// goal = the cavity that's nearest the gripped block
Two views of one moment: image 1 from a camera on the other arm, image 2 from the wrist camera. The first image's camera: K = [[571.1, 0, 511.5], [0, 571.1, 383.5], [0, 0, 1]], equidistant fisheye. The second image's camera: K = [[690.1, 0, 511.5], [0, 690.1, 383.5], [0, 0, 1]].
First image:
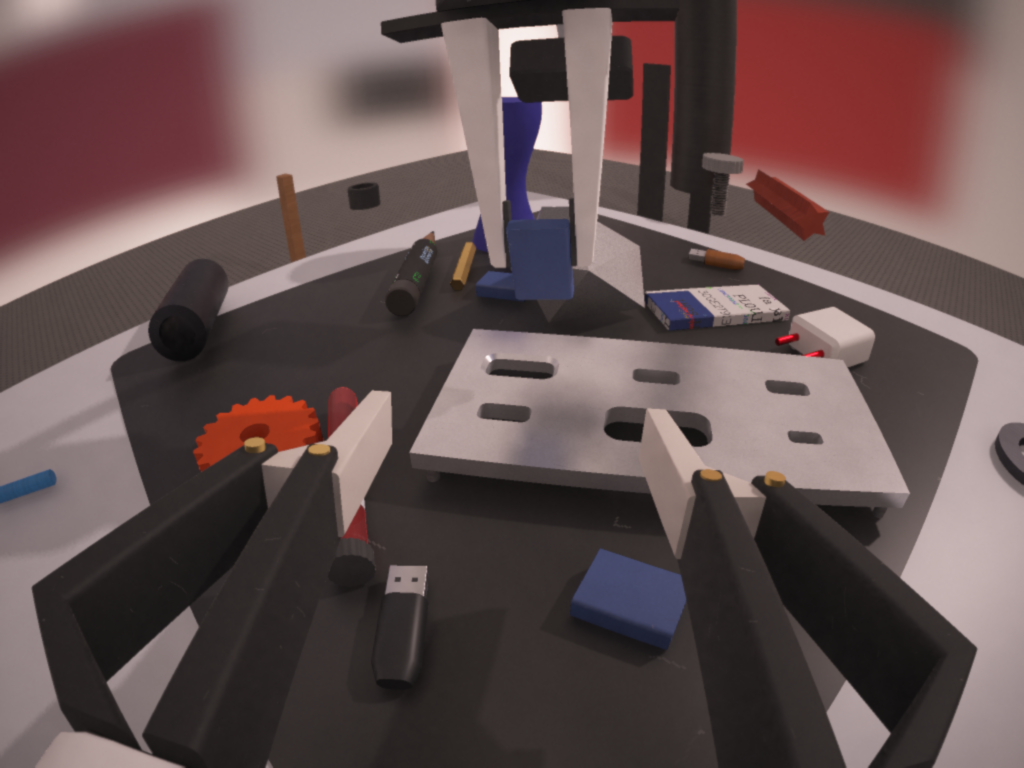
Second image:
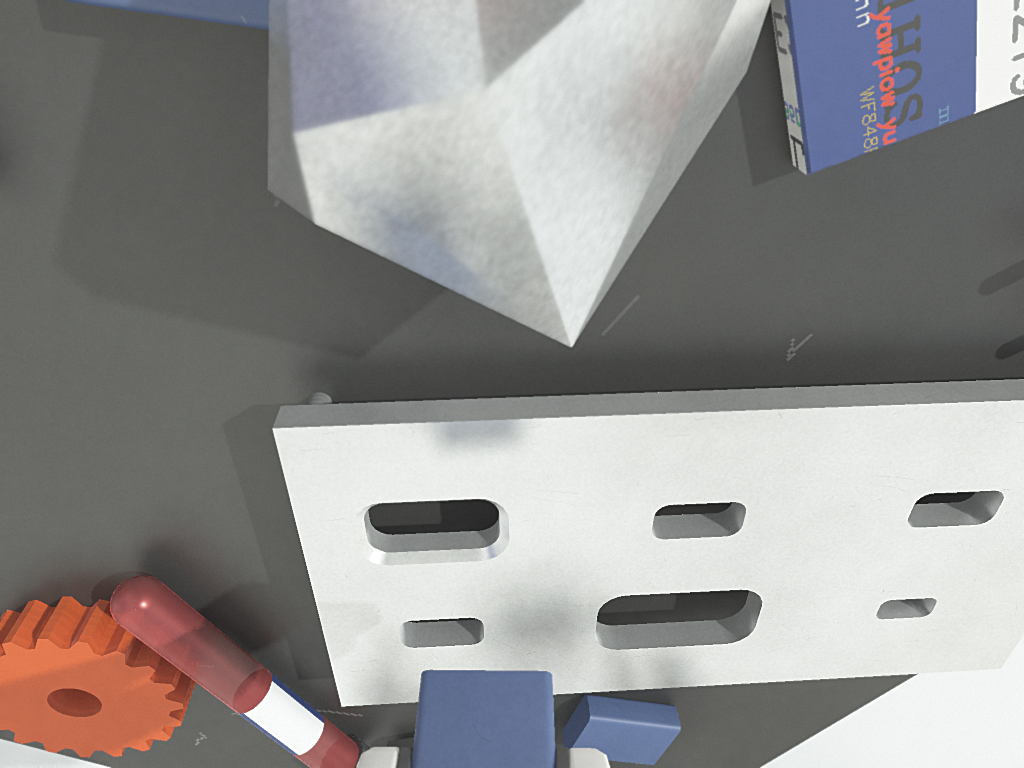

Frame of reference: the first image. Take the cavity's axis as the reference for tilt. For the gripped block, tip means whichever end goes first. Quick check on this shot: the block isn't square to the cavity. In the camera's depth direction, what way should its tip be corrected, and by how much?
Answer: Toward the camera, 8°

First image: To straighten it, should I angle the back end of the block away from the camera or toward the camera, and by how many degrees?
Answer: Away from the camera, 8 degrees

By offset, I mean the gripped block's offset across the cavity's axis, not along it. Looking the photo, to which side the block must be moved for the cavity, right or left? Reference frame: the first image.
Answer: Left

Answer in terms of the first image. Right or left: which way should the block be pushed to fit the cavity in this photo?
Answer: It should be pushed to the left.

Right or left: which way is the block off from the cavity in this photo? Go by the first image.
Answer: It's off to the right.

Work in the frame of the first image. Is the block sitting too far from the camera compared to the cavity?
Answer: No

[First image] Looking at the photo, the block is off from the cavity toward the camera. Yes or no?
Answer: Yes

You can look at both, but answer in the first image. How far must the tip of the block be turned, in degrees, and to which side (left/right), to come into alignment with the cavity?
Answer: 5 degrees, left

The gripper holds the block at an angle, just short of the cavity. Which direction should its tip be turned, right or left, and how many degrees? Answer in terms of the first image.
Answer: Left, 5 degrees
